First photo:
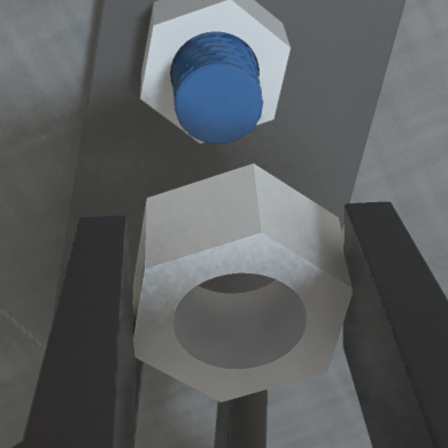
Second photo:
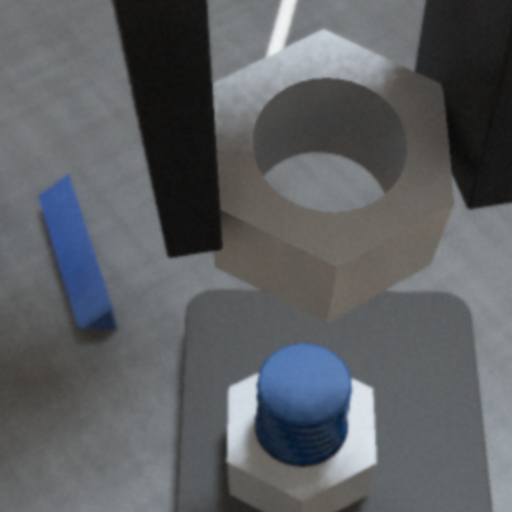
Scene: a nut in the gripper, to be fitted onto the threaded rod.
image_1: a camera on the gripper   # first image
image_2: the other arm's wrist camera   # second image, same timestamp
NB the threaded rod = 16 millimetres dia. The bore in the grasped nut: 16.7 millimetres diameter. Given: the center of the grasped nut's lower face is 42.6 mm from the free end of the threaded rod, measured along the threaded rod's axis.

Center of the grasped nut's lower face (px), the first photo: (234, 248)
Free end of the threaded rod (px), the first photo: (218, 105)
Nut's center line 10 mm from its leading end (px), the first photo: (238, 301)
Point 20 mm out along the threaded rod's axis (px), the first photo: (225, 159)
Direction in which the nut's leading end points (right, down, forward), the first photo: [-0.02, -0.53, 0.84]
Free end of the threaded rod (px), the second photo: (304, 382)
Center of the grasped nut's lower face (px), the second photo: (320, 212)
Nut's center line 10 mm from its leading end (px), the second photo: (327, 163)
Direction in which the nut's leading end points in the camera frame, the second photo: [-0.05, 0.28, 0.96]
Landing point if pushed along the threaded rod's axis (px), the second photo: (305, 391)
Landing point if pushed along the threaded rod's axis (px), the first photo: (217, 115)
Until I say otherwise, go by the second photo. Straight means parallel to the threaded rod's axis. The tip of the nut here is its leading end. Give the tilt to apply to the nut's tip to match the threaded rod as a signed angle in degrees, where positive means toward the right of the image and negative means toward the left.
+1.9°
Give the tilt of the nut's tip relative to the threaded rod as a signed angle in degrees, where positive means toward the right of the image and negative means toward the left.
-1.9°
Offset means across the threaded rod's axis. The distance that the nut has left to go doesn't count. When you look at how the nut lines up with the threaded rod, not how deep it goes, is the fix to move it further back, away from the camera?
Yes
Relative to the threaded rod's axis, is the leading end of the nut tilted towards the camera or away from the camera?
Away
